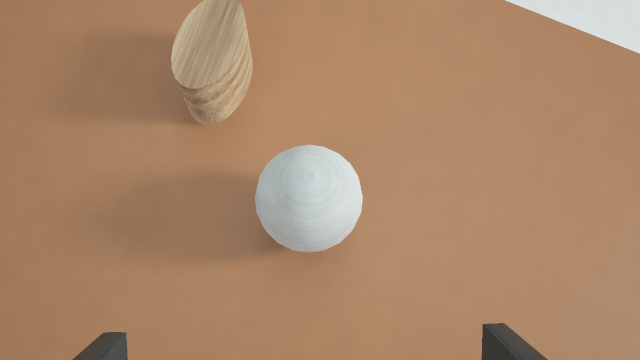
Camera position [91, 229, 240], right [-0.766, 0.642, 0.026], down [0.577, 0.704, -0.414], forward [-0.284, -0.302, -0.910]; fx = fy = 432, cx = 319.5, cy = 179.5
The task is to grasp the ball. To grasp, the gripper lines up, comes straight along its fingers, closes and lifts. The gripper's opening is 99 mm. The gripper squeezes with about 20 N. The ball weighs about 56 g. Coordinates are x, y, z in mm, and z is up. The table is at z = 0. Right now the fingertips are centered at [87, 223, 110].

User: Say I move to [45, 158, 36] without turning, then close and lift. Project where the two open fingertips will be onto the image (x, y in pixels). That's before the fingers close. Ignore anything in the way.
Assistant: [192, 196] and [386, 193]

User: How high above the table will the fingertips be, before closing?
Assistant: 36 mm

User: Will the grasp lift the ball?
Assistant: Yes.
